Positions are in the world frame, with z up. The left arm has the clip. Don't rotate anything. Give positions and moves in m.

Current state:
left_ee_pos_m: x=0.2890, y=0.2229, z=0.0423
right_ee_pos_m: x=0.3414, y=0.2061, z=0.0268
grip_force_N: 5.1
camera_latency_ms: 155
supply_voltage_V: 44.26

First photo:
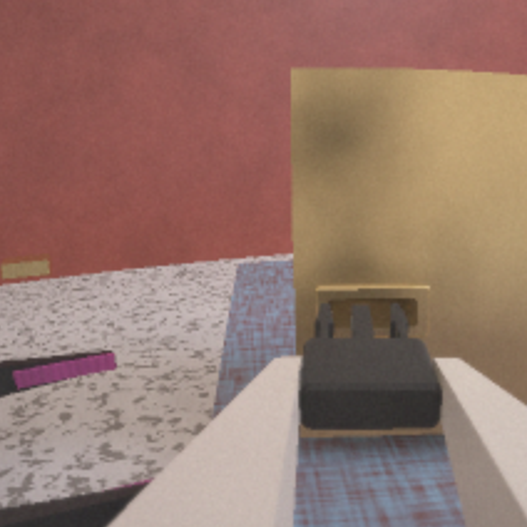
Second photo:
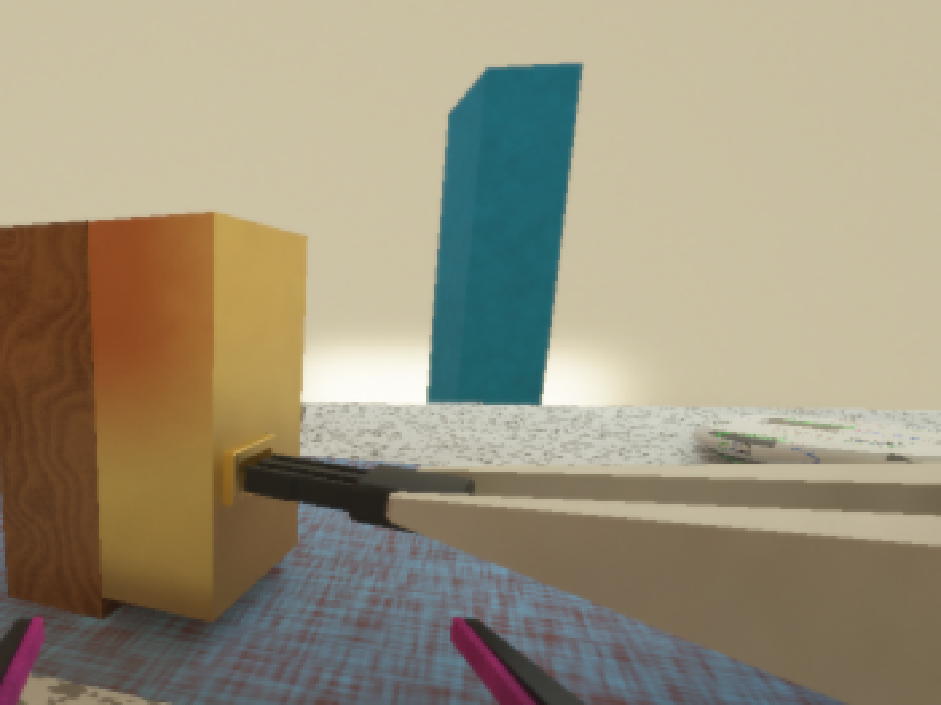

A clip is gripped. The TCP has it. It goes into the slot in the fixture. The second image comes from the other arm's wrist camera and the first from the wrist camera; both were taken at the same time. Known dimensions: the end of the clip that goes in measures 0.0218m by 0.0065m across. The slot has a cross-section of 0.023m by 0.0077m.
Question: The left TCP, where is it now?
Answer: x=0.2890, y=0.2229, z=0.0423

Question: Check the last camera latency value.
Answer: 155 ms

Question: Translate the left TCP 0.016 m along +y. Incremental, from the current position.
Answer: x=0.0000, y=0.0160, z=0.0000
